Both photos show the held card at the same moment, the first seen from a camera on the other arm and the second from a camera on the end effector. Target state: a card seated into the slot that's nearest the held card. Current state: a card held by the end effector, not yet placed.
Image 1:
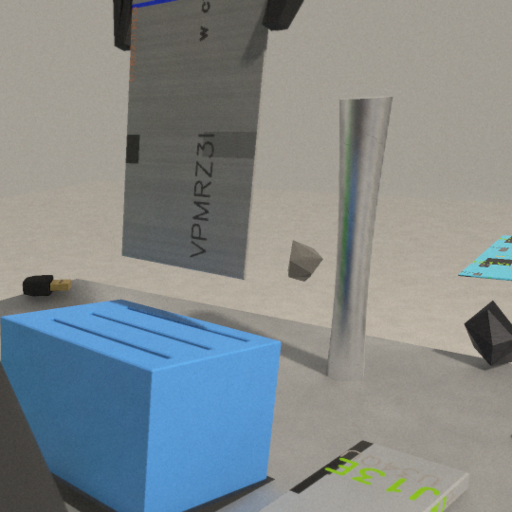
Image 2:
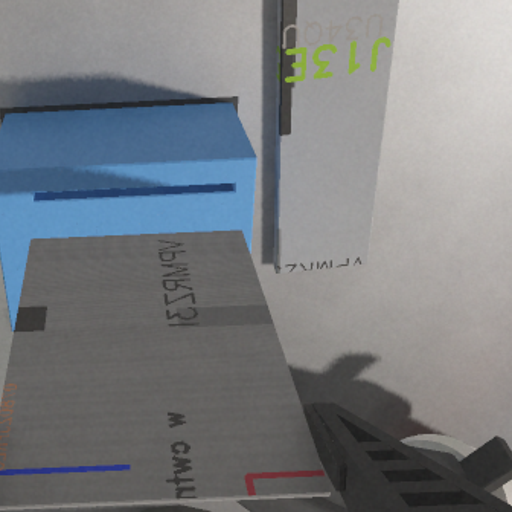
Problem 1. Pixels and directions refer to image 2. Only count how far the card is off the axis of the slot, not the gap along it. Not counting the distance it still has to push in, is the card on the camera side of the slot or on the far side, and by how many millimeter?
On the far side, 3.2 mm.
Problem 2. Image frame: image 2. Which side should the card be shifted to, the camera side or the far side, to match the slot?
The camera side, 3.2 mm.
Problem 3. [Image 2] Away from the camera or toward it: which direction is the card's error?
Away from the camera.
